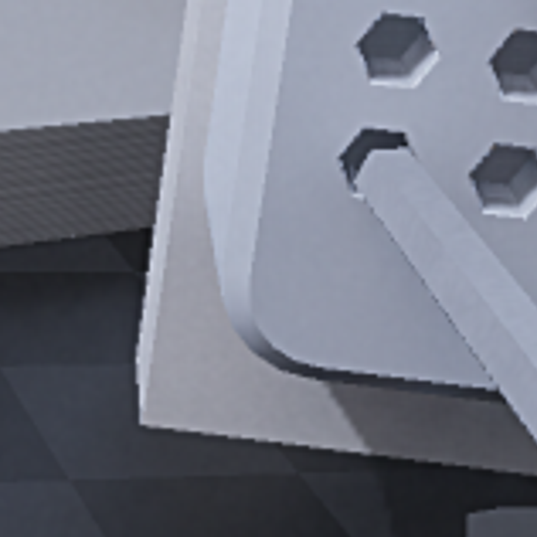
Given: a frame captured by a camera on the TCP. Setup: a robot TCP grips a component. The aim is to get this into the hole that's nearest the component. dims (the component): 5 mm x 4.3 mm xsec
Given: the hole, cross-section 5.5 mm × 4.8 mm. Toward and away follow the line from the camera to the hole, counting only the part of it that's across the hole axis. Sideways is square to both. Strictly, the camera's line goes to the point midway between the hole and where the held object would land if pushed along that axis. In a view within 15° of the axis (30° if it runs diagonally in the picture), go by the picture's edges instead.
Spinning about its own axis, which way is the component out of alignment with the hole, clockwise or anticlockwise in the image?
It's out anticlockwise.
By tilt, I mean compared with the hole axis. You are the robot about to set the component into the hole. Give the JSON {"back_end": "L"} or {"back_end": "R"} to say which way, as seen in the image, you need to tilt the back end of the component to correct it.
{"back_end": "L"}
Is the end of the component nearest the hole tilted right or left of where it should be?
left
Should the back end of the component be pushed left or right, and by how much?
Left, 6.1°
